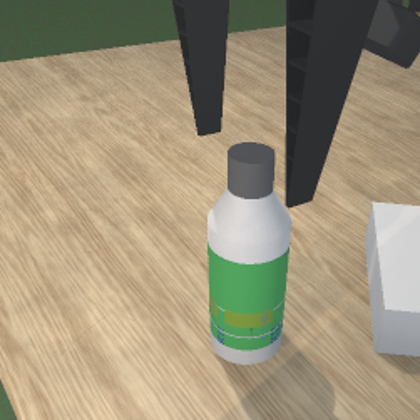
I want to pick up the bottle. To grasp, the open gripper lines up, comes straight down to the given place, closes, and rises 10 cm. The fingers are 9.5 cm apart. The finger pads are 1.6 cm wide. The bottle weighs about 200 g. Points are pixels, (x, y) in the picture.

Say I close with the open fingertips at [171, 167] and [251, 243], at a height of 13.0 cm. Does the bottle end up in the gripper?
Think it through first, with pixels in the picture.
Way in: clear.
Between the pads: nothing. They close 0.9 cm to the side of it.
Answer: No
